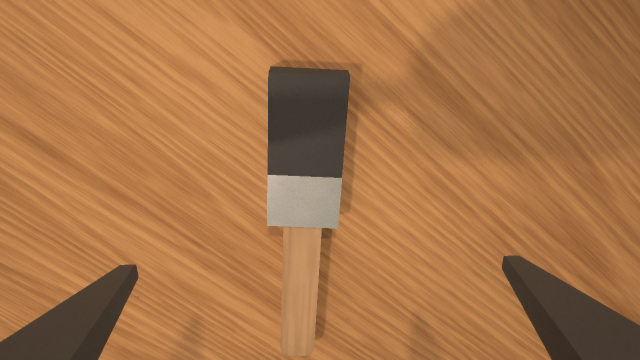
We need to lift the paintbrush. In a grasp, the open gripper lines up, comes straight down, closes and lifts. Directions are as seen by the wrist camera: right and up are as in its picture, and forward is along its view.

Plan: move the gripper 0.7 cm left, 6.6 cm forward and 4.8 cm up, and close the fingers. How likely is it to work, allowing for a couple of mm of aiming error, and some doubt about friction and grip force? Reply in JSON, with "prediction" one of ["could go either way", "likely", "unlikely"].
{"prediction": "likely"}

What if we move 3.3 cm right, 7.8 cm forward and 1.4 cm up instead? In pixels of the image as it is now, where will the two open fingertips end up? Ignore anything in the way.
(275, 206) and (507, 200)

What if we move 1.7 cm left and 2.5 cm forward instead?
(117, 255) and (425, 248)

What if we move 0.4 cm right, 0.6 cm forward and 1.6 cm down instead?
(157, 319) and (506, 311)

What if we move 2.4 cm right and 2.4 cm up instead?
(219, 189) and (584, 181)
